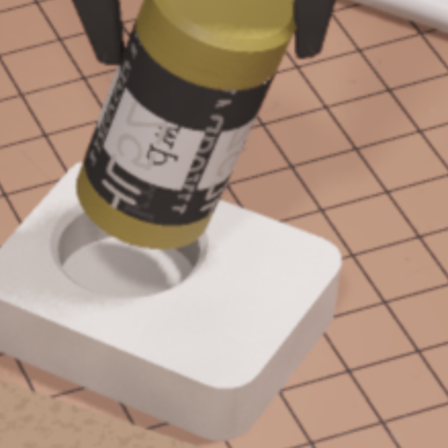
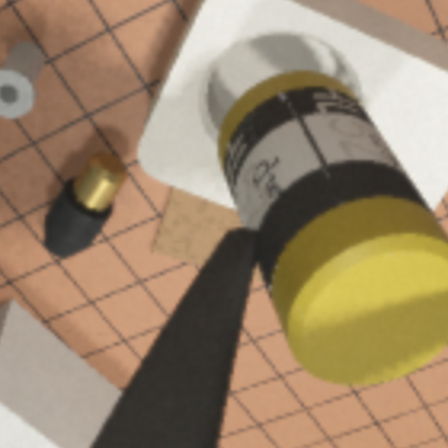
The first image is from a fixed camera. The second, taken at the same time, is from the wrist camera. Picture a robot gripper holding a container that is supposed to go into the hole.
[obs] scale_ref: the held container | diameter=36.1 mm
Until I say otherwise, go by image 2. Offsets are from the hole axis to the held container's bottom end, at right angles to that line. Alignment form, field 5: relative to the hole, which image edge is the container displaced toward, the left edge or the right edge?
Right edge
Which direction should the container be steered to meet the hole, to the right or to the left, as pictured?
It should be steered to the left.
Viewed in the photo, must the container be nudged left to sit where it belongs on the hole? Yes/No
Yes
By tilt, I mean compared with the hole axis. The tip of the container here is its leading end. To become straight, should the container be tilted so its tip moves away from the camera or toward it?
It should be tilted so its tip moves toward the camera.
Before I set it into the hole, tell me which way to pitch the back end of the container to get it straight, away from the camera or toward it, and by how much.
Away from the camera by 2°
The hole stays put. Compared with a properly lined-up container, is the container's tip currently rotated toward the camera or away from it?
The tip is rotated 2° away from the camera.
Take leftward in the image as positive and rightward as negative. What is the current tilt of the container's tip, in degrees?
15°
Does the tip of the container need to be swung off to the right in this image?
Yes.
